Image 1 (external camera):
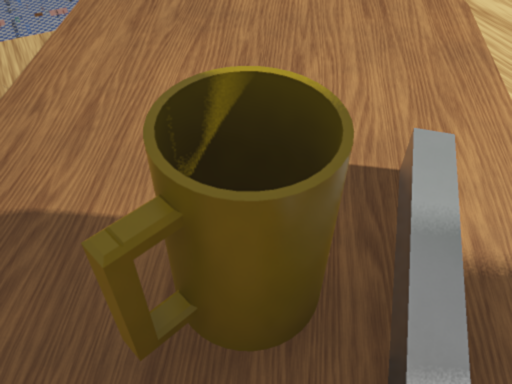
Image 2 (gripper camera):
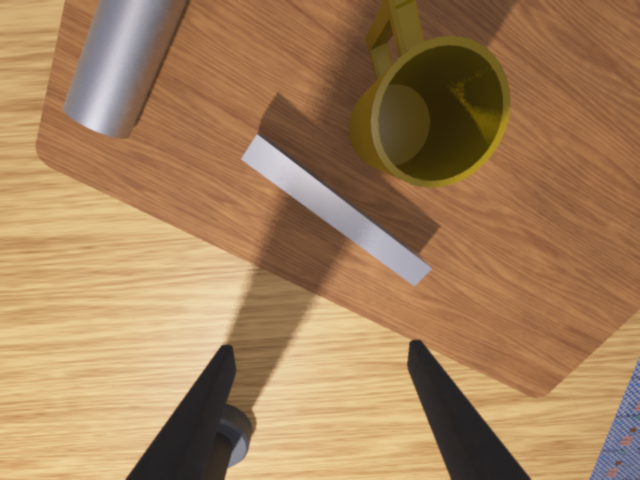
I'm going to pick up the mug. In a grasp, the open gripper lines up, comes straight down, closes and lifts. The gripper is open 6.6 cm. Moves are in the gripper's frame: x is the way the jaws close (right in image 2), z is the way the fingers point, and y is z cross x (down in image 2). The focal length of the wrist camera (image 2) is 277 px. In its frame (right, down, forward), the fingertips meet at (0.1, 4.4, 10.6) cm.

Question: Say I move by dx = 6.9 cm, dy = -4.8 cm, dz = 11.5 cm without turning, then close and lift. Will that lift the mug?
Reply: No.
